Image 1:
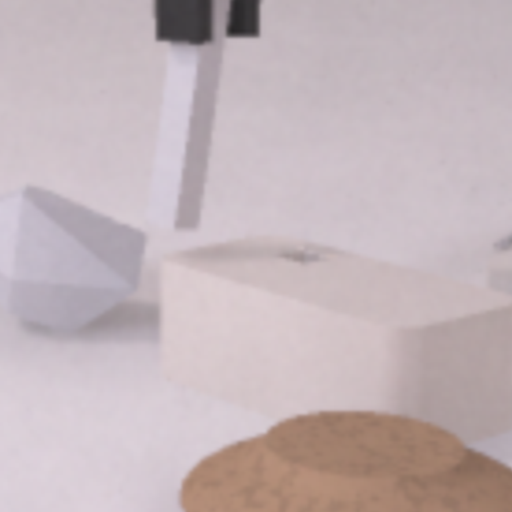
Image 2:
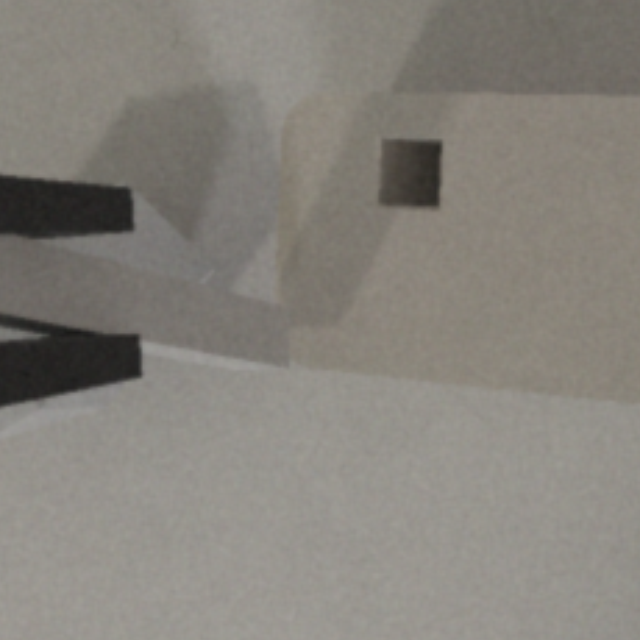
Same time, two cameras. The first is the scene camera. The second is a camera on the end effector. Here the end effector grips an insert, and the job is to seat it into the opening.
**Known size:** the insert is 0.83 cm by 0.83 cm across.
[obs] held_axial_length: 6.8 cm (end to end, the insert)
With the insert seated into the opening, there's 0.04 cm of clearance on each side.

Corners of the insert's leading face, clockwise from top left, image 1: [145, 223], [169, 223], [198, 230], [174, 230]
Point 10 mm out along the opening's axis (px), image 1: [304, 211]
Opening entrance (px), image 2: [408, 172]
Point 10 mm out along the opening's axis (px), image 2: [376, 171]
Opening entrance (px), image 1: [303, 256]
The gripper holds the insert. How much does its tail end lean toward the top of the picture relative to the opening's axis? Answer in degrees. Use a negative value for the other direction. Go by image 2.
10
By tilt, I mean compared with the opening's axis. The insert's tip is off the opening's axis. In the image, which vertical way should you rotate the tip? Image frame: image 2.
Up
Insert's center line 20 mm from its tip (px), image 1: [184, 136]
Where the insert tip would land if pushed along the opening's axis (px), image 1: [171, 255]
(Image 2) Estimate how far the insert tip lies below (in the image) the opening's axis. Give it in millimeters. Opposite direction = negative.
21.3
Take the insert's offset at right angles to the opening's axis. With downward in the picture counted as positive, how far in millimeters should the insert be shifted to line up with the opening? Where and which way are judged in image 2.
-21.3 mm
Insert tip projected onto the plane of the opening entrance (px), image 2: [286, 335]
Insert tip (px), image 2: [263, 339]
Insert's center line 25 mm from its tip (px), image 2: [164, 317]
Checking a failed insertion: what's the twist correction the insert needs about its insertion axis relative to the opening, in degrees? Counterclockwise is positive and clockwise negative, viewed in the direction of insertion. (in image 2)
-7°
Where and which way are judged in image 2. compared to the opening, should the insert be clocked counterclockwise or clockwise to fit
clockwise
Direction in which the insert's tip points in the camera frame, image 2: [0.60, 0.21, 0.77]
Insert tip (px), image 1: [171, 226]
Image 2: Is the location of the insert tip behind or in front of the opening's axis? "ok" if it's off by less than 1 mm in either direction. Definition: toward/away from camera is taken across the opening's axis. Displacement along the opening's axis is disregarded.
Behind
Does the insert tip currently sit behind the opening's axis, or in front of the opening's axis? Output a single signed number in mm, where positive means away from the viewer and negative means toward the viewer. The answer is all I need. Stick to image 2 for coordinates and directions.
20.2
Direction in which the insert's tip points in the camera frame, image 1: [-0.14, 0.99, 0.01]
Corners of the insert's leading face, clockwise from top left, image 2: [238, 310], [291, 307], [289, 368], [236, 370]
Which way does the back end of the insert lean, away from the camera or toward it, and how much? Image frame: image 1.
Away from the camera, 7 degrees.
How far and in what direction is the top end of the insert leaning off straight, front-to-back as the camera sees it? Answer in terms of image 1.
7° away from the camera
